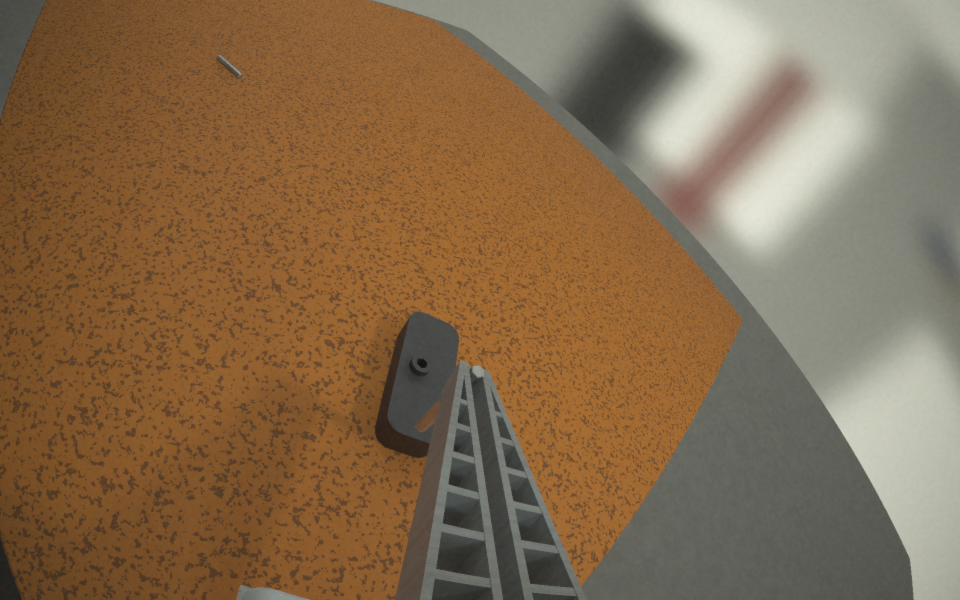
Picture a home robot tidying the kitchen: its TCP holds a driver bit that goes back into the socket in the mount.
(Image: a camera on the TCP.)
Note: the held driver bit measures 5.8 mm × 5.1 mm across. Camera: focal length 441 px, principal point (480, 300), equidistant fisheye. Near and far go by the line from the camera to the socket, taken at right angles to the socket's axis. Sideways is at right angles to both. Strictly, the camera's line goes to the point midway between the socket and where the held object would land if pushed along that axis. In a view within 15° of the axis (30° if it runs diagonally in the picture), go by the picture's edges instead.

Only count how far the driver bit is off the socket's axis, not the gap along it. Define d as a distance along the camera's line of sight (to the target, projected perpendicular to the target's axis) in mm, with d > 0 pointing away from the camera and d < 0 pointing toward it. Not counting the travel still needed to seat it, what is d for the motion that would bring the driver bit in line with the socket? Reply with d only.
38.2
